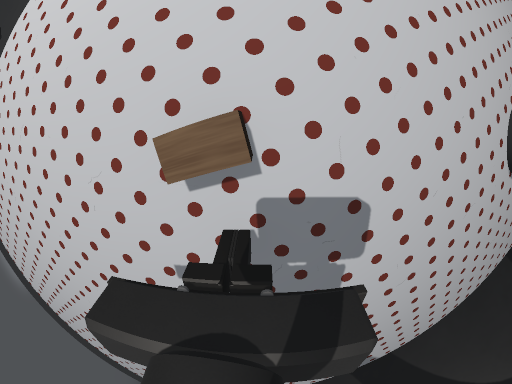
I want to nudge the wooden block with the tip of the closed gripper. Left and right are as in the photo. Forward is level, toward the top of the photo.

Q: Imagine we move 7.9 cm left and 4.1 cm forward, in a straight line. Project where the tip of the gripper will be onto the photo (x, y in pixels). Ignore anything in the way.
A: (117, 179)

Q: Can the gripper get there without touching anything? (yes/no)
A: yes

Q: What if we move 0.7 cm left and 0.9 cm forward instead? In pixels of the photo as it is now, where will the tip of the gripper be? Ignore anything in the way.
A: (225, 229)

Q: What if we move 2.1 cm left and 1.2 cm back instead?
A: (207, 256)
